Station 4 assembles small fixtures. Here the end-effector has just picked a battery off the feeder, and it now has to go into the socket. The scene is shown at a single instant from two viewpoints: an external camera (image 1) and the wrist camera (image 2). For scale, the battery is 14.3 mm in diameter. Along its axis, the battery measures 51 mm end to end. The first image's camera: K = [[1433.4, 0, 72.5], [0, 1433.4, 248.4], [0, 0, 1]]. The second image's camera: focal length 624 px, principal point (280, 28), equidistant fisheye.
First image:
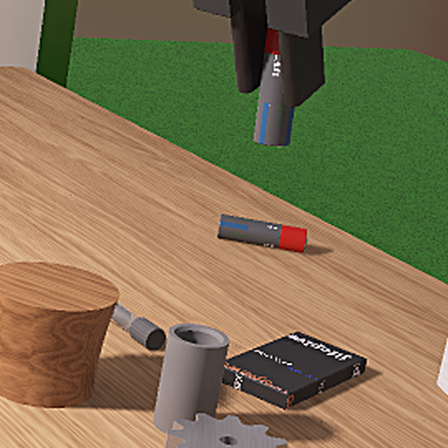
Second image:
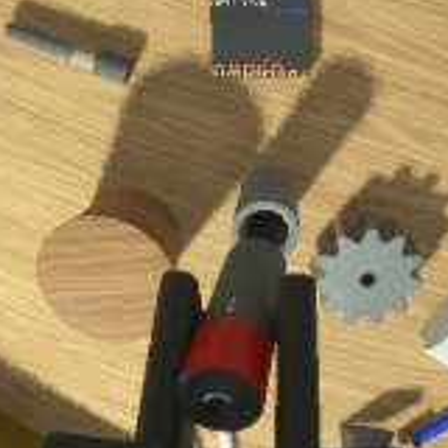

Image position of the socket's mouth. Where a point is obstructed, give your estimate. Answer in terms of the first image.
(199, 335)
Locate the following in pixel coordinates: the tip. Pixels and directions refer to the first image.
(271, 142)
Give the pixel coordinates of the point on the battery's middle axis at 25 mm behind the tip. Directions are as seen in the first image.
(279, 79)
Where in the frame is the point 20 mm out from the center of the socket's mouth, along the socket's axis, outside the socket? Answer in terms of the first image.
(207, 288)
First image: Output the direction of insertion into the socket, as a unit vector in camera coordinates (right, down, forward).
[-0.14, 0.94, 0.31]
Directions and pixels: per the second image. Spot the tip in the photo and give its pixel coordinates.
(255, 265)
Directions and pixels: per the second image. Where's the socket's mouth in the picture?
(265, 232)
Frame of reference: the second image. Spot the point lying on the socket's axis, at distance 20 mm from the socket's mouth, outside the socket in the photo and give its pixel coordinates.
(263, 257)
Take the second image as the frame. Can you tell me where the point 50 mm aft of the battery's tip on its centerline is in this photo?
(219, 402)
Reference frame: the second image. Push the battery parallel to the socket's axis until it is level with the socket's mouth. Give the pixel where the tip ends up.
(267, 165)
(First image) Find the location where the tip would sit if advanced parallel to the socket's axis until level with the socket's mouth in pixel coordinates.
(237, 323)
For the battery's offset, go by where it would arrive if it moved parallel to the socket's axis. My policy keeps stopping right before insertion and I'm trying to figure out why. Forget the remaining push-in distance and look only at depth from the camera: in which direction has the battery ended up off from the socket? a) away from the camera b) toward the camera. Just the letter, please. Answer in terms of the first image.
a
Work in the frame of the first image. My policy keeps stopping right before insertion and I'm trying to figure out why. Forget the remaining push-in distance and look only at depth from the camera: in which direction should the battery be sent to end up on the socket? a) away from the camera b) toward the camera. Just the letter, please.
b
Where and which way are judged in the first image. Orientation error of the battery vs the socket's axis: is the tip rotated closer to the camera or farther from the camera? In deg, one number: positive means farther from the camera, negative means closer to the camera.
-2
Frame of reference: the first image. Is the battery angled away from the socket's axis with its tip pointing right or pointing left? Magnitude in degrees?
right, 3 degrees
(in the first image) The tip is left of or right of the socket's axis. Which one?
right
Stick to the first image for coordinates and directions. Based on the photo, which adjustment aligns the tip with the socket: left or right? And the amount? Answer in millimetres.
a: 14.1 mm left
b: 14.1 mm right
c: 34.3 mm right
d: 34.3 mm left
a
